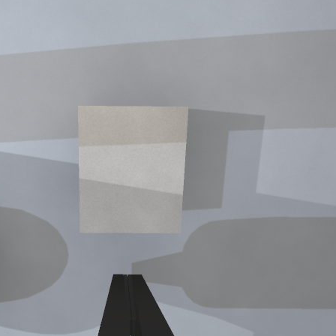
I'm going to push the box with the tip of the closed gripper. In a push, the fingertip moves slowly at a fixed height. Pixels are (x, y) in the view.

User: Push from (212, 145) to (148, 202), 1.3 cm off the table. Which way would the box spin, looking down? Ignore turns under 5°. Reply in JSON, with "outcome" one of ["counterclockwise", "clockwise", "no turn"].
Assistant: {"outcome": "clockwise"}
